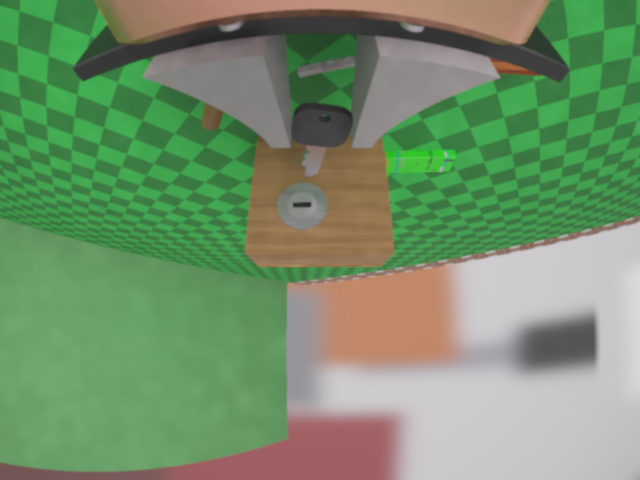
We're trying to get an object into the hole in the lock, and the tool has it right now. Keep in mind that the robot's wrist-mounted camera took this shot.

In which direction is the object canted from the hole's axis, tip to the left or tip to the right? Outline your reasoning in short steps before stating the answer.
Tip at [307, 174]
30 mm back along its center line: [318, 134]
If it were straight, that would be at [304, 133]
The difference has a component of 14.5 px to the right
At about 2.74 px/mm, that's 14.5 / 2.74 = 5.3 mm
Its back end leans asin(5.3 / 30) = 10° that way, so its tip points to the left
Answer: left
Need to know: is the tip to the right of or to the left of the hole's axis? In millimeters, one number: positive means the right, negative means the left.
4.4
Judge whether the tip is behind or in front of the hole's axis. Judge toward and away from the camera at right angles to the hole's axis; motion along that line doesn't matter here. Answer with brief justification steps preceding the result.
Tip at [307, 174], hole at [302, 204]
Gap along the axis ≈ 14.9 mm
Pushed straight in, it lands at [308, 188]
Its miss has a component of 15.1 px away from the viewer
Scale that way ≈ 1.79 px/mm
Offset = 15.1 / 1.79 = 8.4 mm
Answer: behind
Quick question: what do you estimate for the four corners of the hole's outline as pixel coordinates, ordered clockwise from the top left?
[293, 202], [311, 202], [311, 207], [292, 207]
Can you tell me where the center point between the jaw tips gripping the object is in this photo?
[321, 135]
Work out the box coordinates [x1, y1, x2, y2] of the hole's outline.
[292, 202, 311, 207]
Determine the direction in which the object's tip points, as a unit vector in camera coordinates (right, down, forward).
[-0.19, 0.29, 0.94]
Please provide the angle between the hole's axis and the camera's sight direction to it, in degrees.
24°
